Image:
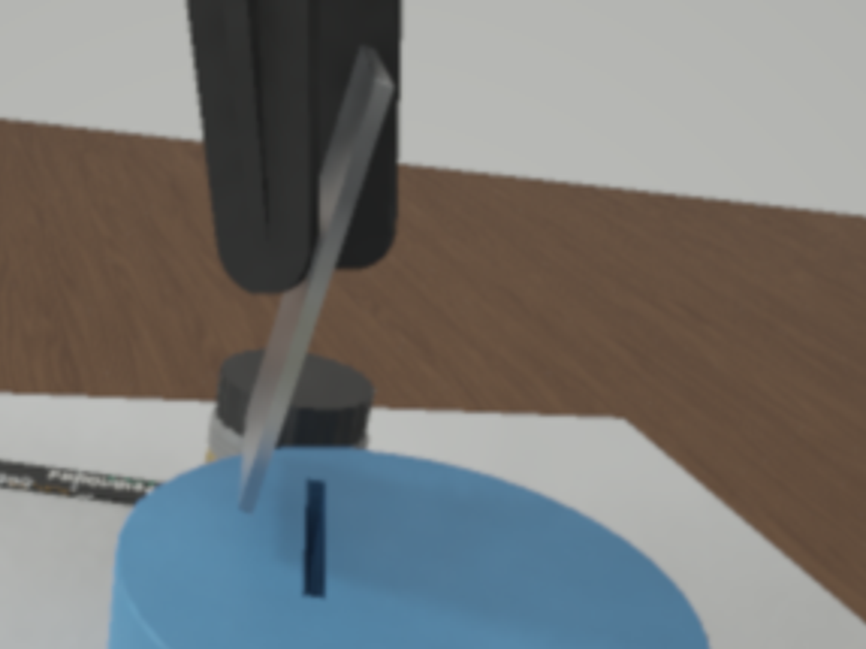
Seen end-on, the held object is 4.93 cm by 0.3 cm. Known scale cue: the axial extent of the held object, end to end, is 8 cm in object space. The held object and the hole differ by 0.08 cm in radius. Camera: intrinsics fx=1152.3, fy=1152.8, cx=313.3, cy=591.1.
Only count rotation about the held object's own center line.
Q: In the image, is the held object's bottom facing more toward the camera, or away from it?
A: Away
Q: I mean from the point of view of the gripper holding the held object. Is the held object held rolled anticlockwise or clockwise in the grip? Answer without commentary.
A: Anticlockwise
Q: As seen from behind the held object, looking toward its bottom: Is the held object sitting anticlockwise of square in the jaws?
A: Yes
